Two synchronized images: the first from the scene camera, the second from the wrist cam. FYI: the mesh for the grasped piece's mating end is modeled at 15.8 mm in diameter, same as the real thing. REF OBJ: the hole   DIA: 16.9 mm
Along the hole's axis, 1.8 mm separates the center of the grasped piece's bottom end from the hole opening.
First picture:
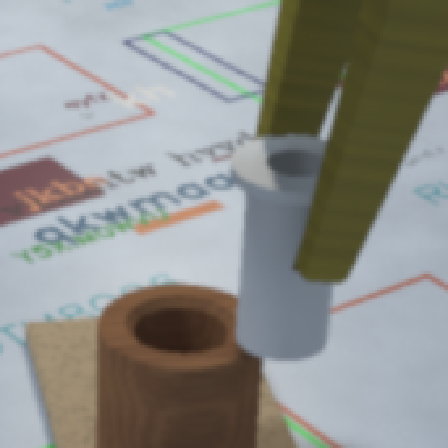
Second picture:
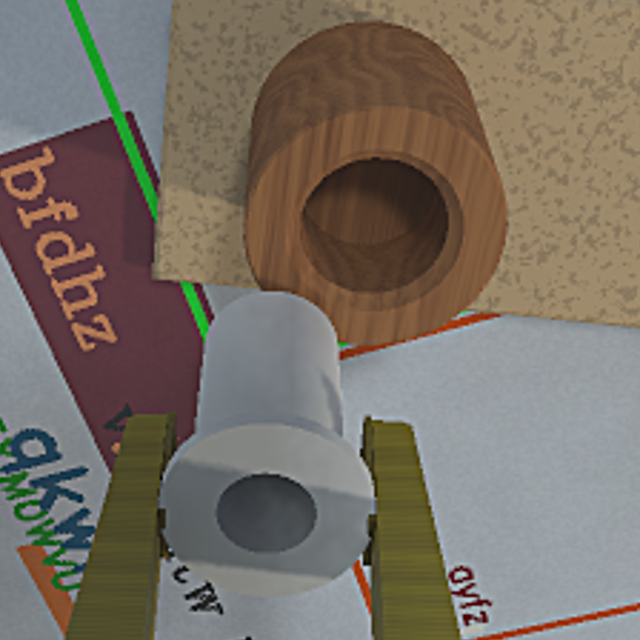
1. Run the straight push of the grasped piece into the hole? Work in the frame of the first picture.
No. Shift the grasped piece 17.6 mm left and 5.5 mm away from the camera. Then push it straight in.
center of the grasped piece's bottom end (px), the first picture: (281, 337)
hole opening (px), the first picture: (181, 324)
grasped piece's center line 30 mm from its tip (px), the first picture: (295, 174)
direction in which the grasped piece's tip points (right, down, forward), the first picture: [-0.02, 0.78, 0.62]
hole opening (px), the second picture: (374, 233)
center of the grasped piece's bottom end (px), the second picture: (271, 350)
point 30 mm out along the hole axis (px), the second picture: (390, 370)
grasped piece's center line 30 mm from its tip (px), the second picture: (266, 502)
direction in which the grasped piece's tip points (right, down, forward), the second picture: [0.07, -0.55, 0.83]
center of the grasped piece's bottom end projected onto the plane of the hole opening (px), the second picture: (271, 342)
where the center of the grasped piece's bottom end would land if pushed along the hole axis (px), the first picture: (280, 346)
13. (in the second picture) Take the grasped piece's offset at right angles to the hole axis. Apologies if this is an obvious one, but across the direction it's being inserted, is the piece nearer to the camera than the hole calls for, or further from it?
further
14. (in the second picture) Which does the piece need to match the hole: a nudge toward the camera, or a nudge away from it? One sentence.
It needs a nudge toward the camera.
